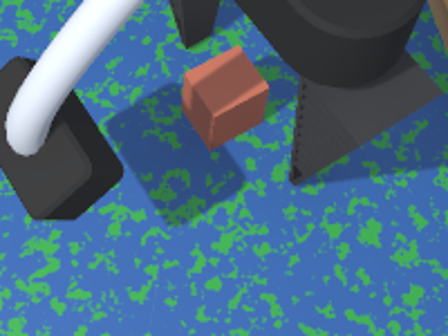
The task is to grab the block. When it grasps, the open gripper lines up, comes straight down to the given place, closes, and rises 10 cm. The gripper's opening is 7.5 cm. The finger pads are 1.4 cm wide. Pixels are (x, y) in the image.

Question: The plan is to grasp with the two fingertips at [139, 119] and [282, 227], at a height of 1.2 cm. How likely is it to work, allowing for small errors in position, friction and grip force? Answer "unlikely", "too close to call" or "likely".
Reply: unlikely
